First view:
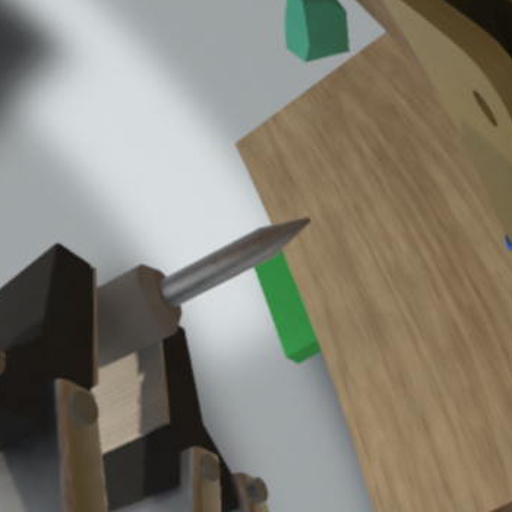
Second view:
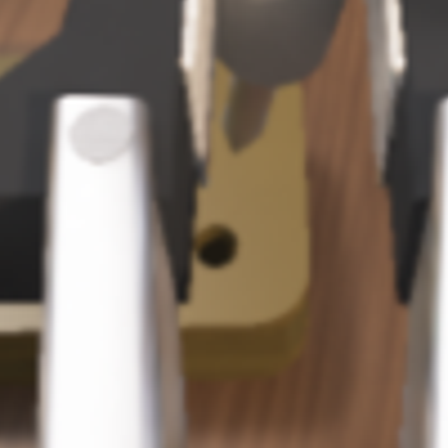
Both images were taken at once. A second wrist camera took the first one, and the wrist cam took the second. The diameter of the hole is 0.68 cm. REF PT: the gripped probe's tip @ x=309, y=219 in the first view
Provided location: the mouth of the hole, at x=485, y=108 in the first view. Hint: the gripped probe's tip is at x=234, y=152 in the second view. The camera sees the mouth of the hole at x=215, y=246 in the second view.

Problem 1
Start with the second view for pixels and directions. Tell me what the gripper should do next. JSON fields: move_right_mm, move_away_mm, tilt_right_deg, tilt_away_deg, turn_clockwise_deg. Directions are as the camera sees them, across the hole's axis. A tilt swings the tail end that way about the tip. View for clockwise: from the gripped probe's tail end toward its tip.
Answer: {"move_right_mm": -3.9, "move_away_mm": 3.5, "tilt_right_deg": -9, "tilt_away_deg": 4, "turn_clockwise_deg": 0}

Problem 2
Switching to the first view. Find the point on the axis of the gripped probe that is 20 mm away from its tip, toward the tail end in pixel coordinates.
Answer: x=202, y=275

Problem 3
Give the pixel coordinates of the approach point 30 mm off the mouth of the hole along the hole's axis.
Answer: x=338, y=208

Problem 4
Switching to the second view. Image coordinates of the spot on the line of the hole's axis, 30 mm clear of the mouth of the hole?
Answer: x=203, y=147

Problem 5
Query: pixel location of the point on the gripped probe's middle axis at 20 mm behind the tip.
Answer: x=257, y=72

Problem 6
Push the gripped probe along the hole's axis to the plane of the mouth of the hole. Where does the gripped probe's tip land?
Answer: x=244, y=265

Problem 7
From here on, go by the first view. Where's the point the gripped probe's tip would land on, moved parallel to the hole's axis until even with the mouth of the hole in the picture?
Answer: x=486, y=99
